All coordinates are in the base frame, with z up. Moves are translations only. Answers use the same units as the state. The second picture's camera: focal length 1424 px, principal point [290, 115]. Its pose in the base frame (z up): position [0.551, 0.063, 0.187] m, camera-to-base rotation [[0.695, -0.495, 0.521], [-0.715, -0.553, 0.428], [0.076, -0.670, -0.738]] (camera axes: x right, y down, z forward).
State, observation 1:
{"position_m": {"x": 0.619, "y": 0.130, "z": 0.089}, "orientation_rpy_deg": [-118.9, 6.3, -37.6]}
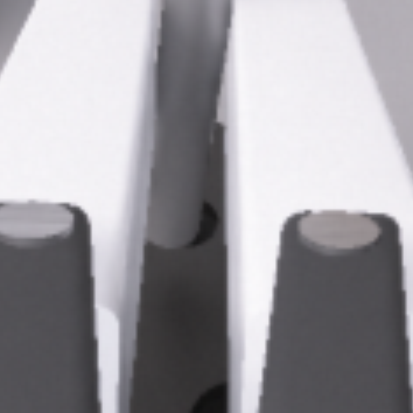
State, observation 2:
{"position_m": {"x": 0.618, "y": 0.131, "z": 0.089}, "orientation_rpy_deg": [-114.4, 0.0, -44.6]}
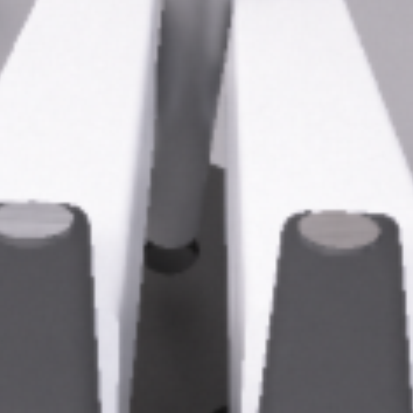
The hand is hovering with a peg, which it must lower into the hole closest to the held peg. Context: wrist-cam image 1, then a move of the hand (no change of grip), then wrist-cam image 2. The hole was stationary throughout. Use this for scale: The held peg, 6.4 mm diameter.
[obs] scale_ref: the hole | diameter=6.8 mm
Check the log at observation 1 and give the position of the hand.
{"x": 0.619, "y": 0.130, "z": 0.089}
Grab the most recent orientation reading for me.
[-114.4, 0.0, -44.6]
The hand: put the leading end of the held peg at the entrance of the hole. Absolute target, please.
{"x": 0.619, "y": 0.133, "z": 0.081}
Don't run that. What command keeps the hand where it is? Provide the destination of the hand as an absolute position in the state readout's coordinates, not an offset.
{"x": 0.618, "y": 0.131, "z": 0.089}
